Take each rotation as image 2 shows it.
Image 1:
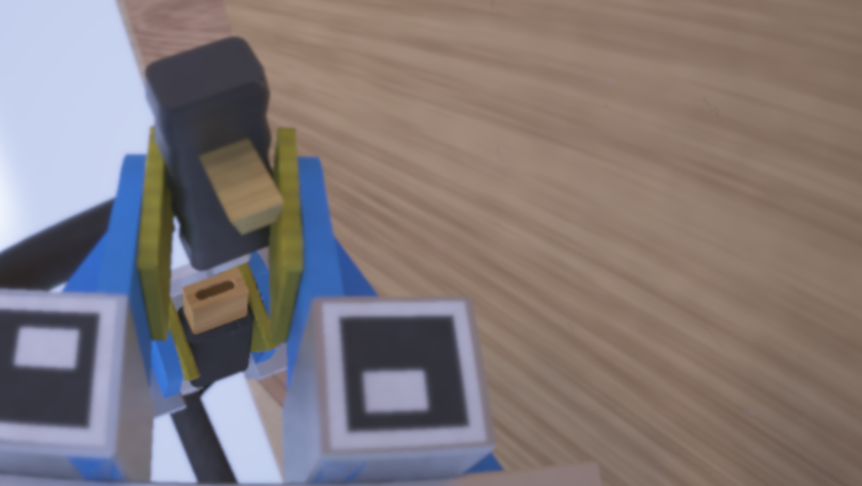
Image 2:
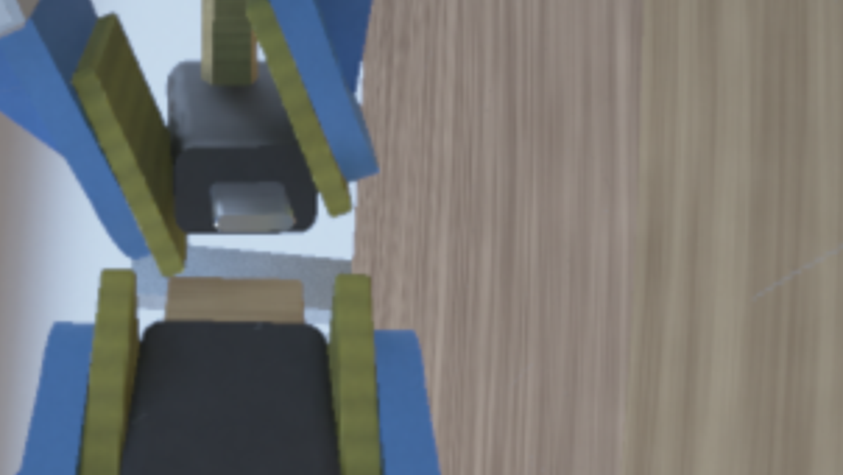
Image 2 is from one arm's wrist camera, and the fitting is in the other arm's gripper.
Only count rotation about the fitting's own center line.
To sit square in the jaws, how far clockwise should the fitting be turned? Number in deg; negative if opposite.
-22
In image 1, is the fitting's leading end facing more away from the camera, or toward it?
away
